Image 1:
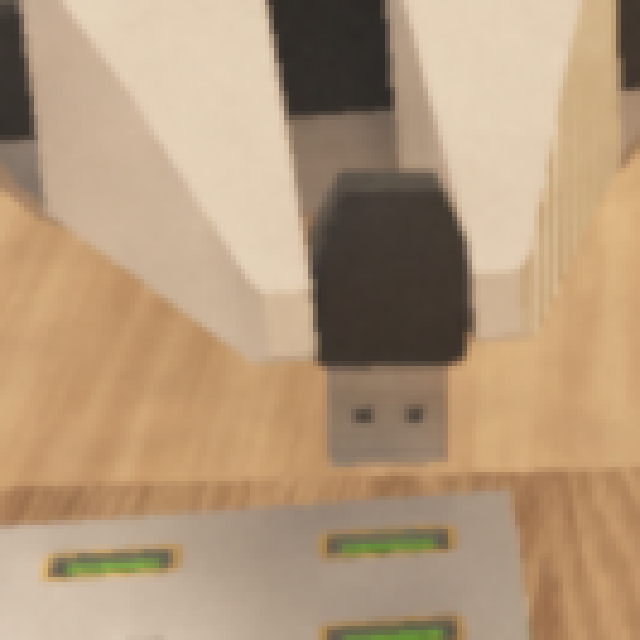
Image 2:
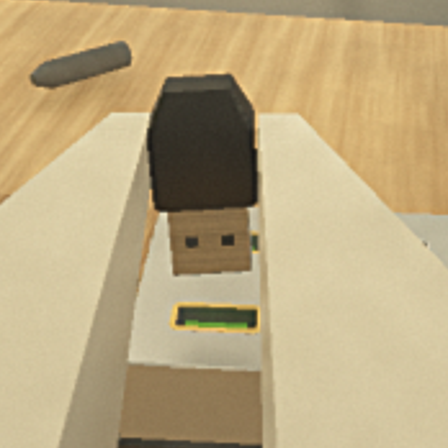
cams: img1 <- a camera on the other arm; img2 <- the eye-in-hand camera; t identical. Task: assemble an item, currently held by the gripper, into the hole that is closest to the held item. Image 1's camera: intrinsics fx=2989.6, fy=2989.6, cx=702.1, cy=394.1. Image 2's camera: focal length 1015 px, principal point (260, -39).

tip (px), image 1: (386, 456)
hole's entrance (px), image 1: (387, 542)
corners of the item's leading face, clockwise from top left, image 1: (326, 448), (442, 445), (447, 463), (330, 467)
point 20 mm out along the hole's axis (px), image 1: (374, 365)
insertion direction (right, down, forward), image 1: [0.03, 0.92, 0.39]
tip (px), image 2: (213, 266)
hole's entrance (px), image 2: (216, 317)
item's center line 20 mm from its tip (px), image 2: (203, 147)
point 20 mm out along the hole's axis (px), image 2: (217, 205)
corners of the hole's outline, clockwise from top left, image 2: (178, 305), (258, 309), (256, 330), (174, 326)
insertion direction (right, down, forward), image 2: [-0.02, 0.95, 0.30]
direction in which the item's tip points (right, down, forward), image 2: [0.06, 0.96, 0.27]
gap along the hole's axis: 10 mm
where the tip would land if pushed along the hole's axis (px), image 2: (213, 319)
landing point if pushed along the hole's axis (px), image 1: (393, 539)

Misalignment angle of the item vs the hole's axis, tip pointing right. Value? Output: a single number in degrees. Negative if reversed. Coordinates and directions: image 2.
+4

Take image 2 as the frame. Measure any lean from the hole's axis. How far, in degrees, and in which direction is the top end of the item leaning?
4° to the left

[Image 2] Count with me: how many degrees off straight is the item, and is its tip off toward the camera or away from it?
2 degrees, toward the camera.

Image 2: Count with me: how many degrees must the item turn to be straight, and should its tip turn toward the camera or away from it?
2 degrees, away from the camera.

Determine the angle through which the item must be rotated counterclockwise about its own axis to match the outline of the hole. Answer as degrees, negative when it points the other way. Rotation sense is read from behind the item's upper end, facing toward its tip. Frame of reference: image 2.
-4

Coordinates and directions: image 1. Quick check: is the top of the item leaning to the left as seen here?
No.

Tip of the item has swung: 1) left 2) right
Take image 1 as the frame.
1
